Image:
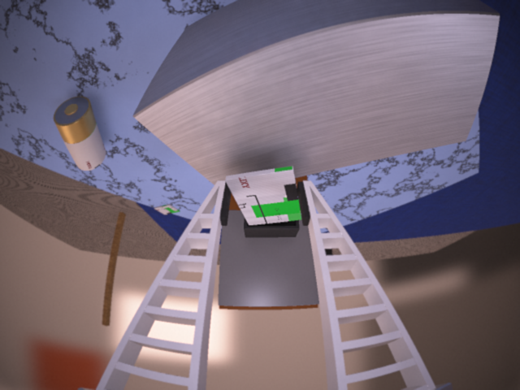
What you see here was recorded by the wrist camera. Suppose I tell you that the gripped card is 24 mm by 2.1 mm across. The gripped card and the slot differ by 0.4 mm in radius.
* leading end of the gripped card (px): (274, 220)
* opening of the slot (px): (271, 223)
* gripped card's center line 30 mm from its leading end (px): (259, 176)
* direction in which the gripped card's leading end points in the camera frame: [0.23, 0.60, 0.76]
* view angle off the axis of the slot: 21 degrees
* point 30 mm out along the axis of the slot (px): (275, 195)
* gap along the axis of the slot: 11 mm
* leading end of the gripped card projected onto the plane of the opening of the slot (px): (273, 229)

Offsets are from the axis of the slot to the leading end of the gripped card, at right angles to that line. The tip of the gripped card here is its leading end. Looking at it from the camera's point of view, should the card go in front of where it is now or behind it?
behind

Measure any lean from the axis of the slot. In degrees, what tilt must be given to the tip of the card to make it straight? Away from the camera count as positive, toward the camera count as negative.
+8°

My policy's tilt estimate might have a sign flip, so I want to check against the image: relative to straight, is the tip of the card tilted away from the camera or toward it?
The tip is tilted toward the camera.

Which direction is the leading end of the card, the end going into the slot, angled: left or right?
right

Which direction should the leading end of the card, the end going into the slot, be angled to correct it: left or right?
left
